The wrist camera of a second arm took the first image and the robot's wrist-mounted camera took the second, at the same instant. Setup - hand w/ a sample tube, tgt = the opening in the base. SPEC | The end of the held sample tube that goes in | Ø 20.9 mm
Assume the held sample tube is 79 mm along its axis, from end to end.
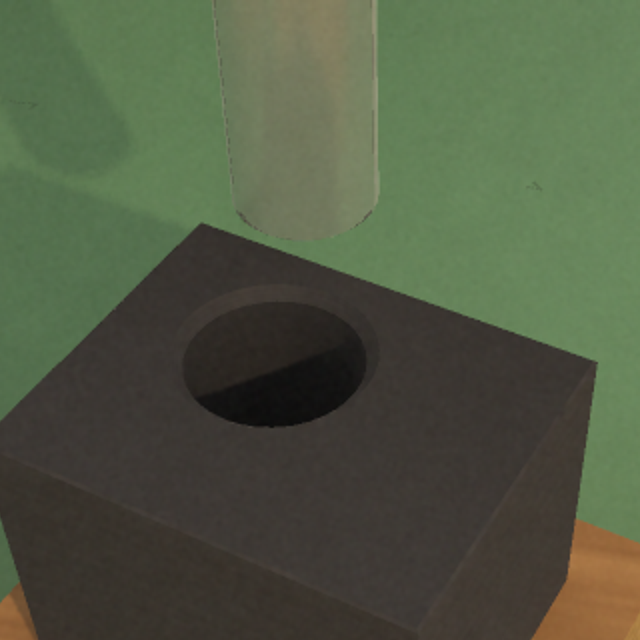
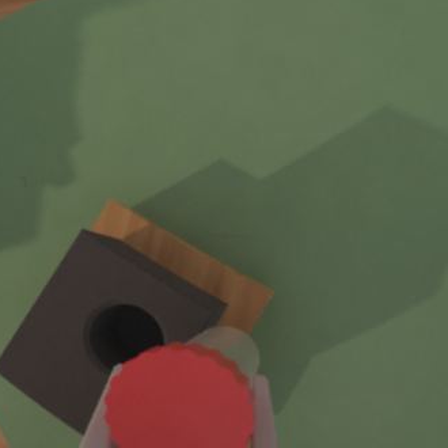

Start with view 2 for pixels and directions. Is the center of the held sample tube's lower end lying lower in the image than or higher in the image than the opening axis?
Lower
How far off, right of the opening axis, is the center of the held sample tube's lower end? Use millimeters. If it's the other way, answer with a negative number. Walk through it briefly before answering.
Leading end at (224, 357), opening at (124, 340)
Gap along the axis ≈ 1.1 mm
Pushed straight in, it lands at (224, 357)
Its miss has a component of 100.9 px right
Scale that way ≈ 3.27 px/mm
Offset = 100.9 / 3.27 = 30.9 mm
Final answer: 30.9
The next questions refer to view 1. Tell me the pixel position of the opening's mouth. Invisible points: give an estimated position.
(273, 352)
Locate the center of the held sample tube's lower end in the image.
(305, 199)
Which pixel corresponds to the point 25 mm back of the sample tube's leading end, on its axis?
(296, 40)
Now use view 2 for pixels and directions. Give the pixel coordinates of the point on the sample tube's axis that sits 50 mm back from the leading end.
(200, 387)
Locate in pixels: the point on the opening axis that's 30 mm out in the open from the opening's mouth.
(94, 350)
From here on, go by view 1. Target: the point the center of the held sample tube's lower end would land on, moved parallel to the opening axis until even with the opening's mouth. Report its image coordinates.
(306, 206)
